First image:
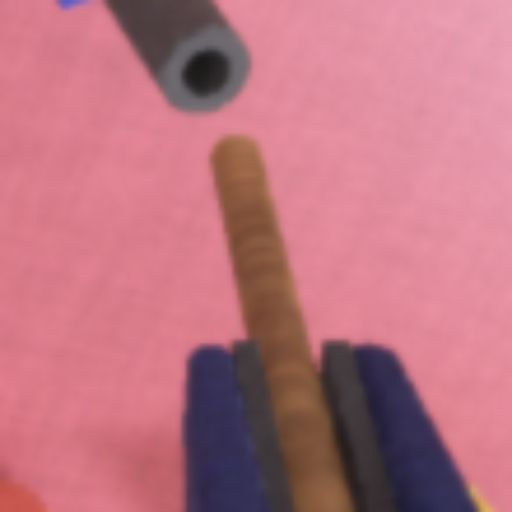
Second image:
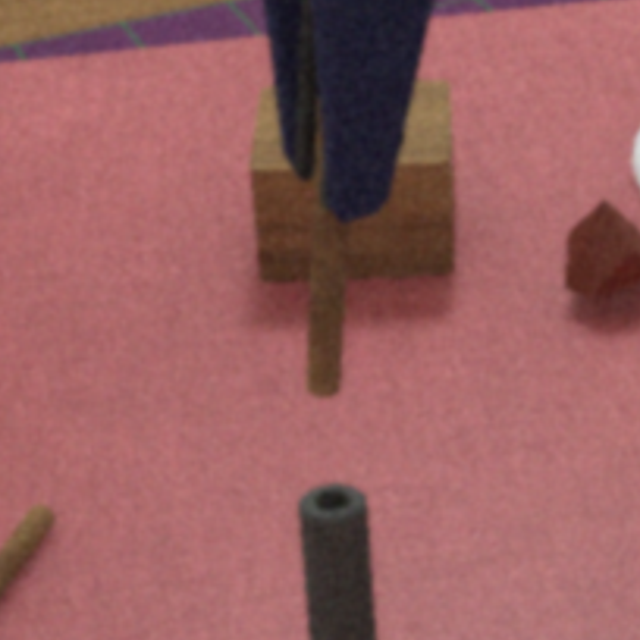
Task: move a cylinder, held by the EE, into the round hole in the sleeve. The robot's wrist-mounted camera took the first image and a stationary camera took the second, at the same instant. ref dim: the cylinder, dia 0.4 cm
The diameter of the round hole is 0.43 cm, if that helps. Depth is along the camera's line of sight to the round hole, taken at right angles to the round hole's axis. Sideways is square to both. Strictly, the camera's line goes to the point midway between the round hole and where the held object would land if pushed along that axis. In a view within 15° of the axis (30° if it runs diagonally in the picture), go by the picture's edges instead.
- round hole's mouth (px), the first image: (206,73)
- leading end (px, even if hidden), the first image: (235,154)
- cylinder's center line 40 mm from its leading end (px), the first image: (310,480)
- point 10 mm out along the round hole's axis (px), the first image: (243,127)
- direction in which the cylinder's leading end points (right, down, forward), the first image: [-0.02, -0.59, 0.81]
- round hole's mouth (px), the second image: (332,500)
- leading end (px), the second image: (323,389)
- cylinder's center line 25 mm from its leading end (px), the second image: (331,216)
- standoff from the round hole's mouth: 17.2 mm
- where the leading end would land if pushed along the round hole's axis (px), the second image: (332,516)
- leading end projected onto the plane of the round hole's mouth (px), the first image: (170,58)
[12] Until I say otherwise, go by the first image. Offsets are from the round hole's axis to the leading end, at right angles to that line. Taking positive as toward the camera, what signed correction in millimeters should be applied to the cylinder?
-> -3.3 mm
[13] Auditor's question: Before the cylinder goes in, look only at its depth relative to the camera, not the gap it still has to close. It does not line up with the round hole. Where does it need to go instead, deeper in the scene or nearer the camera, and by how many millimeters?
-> Deeper in the scene, 3.3 mm
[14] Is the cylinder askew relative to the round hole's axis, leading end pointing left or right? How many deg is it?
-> right, 10 deg
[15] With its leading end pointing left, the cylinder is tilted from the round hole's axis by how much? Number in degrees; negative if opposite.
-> -10
